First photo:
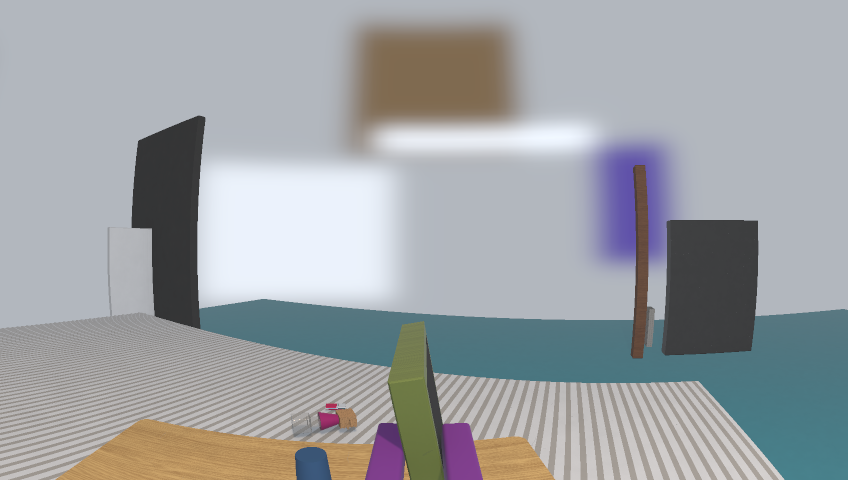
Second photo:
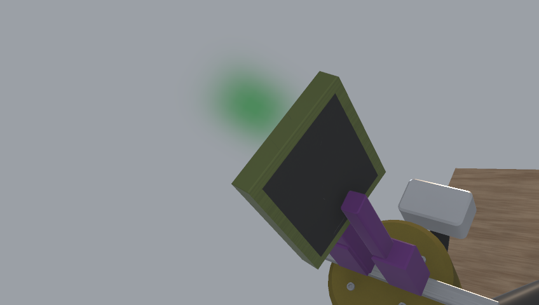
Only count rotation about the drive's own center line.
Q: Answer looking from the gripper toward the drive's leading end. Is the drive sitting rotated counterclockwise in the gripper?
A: Yes
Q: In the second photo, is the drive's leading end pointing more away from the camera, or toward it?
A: Toward
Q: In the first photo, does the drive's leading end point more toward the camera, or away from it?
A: Away
